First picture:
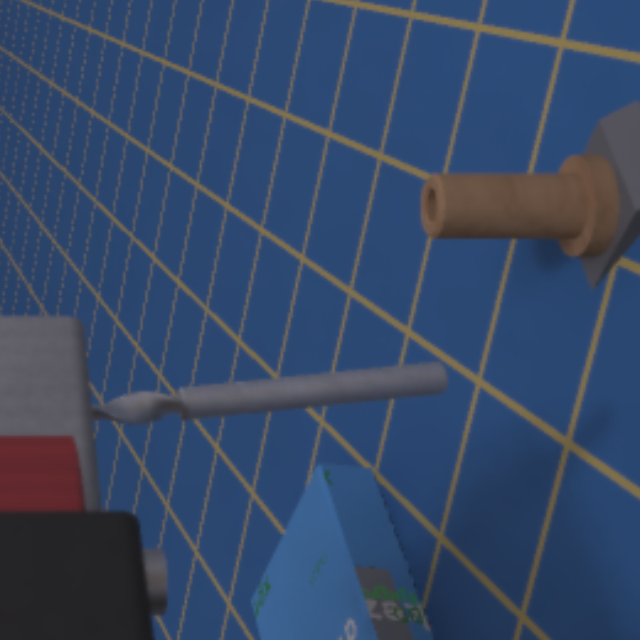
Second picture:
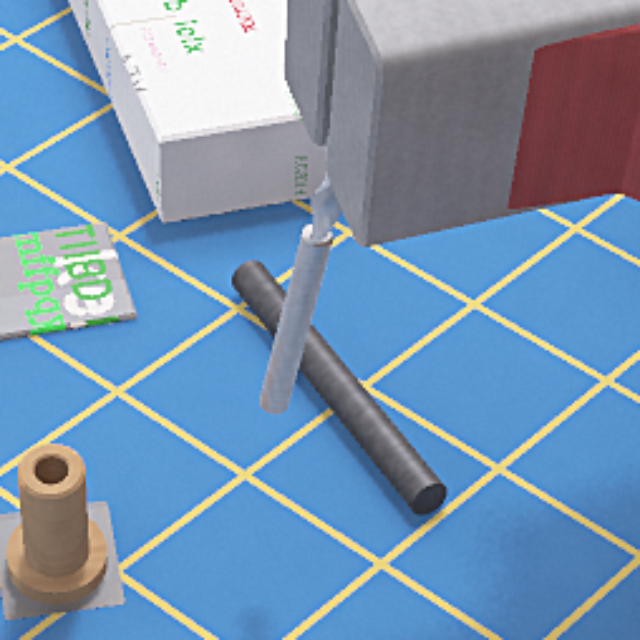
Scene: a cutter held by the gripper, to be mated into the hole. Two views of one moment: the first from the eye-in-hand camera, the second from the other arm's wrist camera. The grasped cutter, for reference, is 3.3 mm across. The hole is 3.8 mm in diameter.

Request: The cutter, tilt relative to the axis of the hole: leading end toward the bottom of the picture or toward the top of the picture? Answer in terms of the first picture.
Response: up
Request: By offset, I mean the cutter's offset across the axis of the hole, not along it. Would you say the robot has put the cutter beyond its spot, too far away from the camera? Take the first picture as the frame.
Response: No
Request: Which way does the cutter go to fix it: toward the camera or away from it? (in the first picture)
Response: Away from the camera, 16.7 mm.
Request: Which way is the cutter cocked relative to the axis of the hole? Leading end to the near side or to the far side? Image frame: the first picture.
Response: far side
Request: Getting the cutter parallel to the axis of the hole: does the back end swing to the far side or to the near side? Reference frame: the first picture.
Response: far side
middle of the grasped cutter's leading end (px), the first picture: (442, 377)
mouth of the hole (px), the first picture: (430, 205)
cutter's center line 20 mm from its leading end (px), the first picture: (250, 397)
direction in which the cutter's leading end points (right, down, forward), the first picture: [0.99, -0.09, 0.12]
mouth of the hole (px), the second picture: (51, 469)
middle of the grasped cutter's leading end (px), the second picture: (273, 404)
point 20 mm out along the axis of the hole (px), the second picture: (43, 355)
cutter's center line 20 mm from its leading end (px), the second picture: (305, 281)
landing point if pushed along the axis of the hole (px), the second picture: (271, 429)
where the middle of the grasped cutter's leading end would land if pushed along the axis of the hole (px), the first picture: (486, 377)
